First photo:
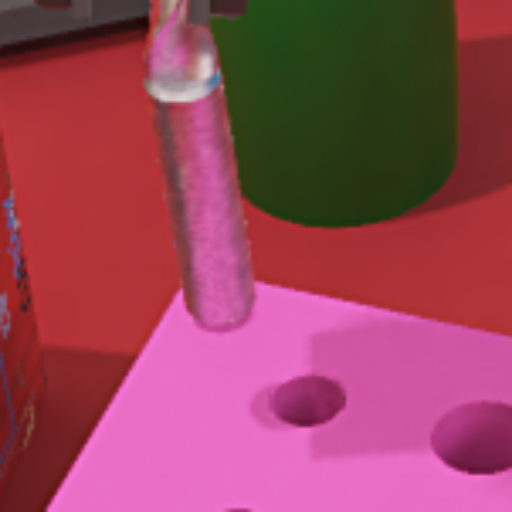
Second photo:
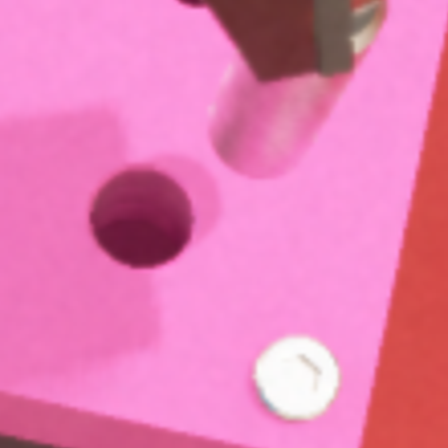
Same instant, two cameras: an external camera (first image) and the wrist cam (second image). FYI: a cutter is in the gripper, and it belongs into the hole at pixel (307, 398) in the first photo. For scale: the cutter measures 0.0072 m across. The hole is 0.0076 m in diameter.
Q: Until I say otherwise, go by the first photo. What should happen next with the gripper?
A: Move the cutter 7.4 mm right and 0.8 mm to the far side. Then slide it straight in.
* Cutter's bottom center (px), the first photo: (221, 304)
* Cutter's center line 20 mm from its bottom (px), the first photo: (194, 148)
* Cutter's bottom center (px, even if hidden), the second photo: (259, 130)
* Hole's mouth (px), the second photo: (142, 217)
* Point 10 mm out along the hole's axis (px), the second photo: (151, 183)
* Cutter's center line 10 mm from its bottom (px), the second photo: (280, 89)
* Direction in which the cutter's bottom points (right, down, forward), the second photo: [-0.20, 0.16, 0.97]
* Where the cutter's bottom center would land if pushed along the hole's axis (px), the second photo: (238, 185)
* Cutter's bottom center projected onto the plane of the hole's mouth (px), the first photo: (235, 412)
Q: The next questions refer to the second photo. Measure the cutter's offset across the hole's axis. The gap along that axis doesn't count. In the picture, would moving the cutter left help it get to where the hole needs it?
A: Yes
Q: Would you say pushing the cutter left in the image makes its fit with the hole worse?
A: No
